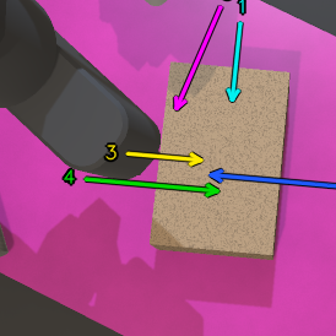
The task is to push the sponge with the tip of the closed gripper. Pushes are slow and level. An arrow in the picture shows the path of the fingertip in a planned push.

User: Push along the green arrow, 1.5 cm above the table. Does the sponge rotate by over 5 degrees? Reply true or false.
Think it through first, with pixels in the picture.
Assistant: The push goes from [86, 179] to [217, 191].
In the picture, it goes mostly right.
The center of mass is at [222, 162].
The push's line passes below the center of mass.
Pushing right, below the center of mass, turns it counterclockwise.
Answer: true
